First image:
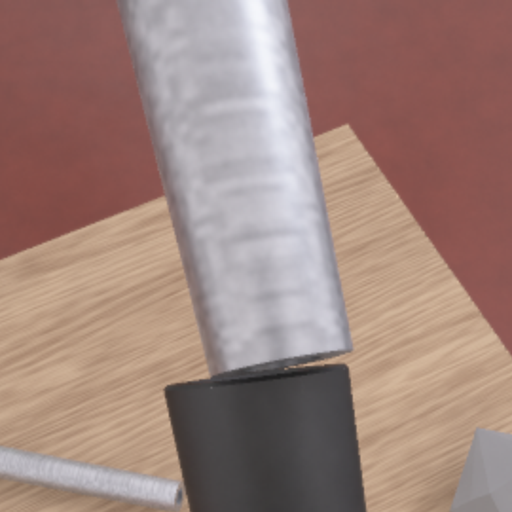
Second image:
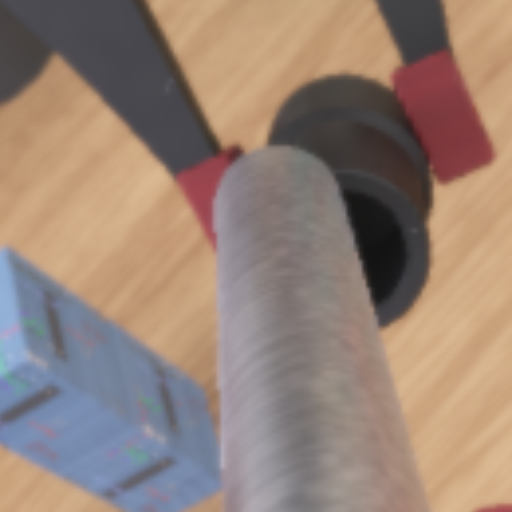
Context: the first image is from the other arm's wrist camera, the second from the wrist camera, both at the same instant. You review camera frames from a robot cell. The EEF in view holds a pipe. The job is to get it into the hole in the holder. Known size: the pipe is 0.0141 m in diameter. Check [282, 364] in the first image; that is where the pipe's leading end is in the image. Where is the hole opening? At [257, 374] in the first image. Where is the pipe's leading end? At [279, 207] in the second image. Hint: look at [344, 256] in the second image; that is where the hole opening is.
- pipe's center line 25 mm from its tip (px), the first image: [217, 67]
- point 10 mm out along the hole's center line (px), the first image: [240, 274]
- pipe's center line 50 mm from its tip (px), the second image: [309, 403]
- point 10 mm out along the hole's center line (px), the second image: [343, 285]
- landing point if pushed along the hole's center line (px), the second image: [279, 205]
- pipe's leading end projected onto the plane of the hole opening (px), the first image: [284, 373]
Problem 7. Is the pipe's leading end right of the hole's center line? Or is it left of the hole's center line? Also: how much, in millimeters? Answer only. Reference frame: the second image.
left, 7.7 mm
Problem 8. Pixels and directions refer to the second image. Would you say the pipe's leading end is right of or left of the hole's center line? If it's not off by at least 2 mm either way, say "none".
left
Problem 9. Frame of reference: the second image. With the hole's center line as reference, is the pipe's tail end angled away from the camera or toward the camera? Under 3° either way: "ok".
ok
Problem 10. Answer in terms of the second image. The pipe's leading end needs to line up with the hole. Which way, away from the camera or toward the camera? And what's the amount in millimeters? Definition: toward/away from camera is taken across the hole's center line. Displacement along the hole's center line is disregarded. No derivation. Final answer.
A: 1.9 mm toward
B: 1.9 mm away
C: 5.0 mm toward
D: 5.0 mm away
D
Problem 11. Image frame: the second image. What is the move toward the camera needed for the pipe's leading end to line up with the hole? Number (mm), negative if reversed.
-5.0
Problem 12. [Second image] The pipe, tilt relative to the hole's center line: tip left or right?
left
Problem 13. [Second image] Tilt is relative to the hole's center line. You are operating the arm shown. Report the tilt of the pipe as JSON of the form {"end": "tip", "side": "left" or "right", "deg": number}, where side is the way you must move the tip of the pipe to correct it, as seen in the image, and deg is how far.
{"end": "tip", "side": "right", "deg": 6}
